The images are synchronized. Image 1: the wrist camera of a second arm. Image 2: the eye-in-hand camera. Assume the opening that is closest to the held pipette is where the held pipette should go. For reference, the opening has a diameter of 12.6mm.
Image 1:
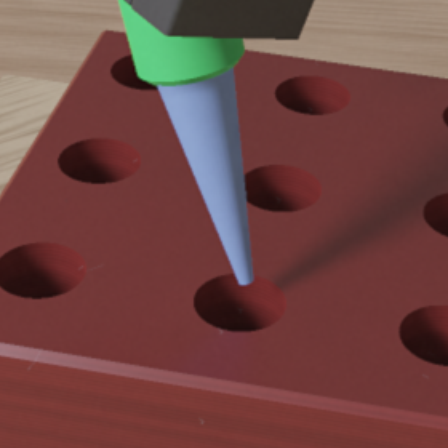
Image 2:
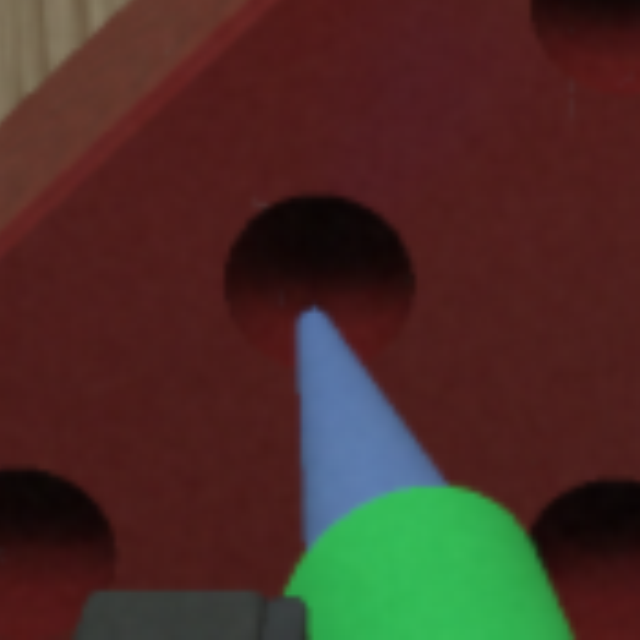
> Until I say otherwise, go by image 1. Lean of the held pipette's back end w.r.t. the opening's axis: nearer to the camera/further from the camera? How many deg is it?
further, 11°

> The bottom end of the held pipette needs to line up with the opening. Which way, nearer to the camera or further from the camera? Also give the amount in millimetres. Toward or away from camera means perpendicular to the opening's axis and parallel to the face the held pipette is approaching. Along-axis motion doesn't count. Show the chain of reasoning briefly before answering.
Image 1: leading end at (246, 280), opening at (240, 302)
Image 2: leading end at (312, 325), opening at (319, 283)
Let g be the gap along the axis, d the offset away from image 1's camera, and s the offset to the right in image 1
s ≈ 0.7 mm
In image 1 it looks 2.9 mm out along the axis: 0.78 g + 0.63 d = 2.9
In image 2 it looks 0.2 mm across the axis (right is positive): 0.93 d - 0.37 s = 0.2
Solving: g = 3.3 mm, d = 0.5 mm
Answer: nearer, 0.5 mm

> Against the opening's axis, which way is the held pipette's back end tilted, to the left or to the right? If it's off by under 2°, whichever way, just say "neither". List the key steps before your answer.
Leading end at (246, 280)
30 mm back along its center line: (194, 72)
If it were straight, that would be at (254, 87)
The difference has a component of 61.7 px to the left
At about 8.13 px/mm, that's 61.7 / 8.13 = 7.6 mm
Its back end leans asin(7.6 / 30) = 15° that way, so its leading end points to the right
Answer: left
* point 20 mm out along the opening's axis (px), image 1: (244, 179)
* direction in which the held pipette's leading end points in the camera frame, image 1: [0.19, 0.88, 0.43]
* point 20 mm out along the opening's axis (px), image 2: (269, 487)
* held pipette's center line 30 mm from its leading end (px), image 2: (405, 602)
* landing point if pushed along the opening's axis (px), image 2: (319, 296)
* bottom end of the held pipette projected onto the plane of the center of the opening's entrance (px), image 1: (245, 299)
